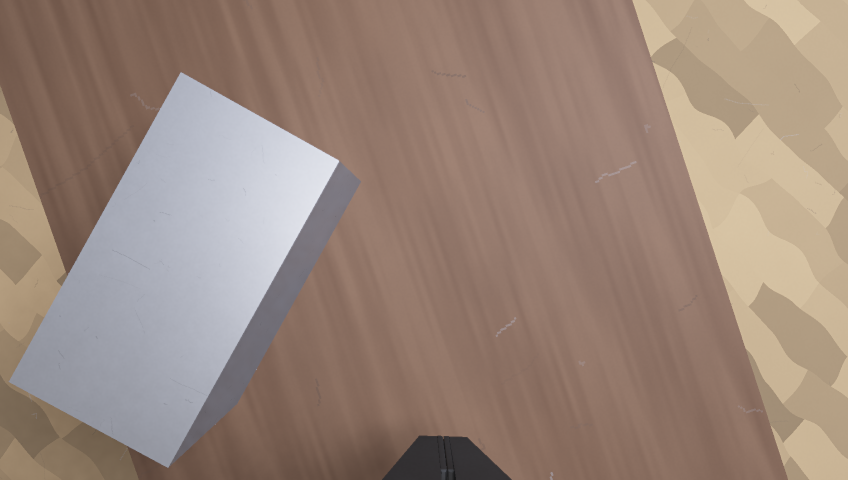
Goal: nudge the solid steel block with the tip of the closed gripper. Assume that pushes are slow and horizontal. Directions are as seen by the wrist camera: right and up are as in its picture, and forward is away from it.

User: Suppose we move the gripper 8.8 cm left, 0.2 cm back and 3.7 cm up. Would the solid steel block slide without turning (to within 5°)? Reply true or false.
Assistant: false
